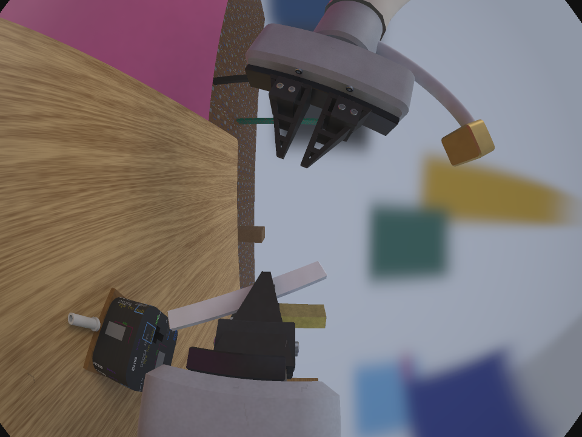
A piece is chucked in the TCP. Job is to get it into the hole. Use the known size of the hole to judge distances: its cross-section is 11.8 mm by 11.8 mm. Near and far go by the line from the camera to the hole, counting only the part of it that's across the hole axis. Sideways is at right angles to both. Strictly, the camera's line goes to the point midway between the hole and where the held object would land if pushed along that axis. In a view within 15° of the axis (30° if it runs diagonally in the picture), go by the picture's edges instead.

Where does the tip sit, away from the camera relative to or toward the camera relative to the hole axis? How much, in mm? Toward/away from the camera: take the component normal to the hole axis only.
toward, 28.4 mm

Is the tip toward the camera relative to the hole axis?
yes

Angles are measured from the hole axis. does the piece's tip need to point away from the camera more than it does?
yes

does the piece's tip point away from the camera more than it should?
no

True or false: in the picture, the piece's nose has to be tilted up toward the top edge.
True

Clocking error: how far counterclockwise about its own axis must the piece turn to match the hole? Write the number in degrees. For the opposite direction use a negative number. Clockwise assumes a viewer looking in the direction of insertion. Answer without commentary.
0.0

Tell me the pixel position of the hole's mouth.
(158, 336)

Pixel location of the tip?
(172, 323)

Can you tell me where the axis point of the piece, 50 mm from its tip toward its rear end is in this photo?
(259, 296)

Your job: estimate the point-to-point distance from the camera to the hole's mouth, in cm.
16.2 cm

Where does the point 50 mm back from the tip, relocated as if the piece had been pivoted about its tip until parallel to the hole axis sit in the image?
(265, 338)

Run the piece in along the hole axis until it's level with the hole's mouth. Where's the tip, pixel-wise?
(137, 314)
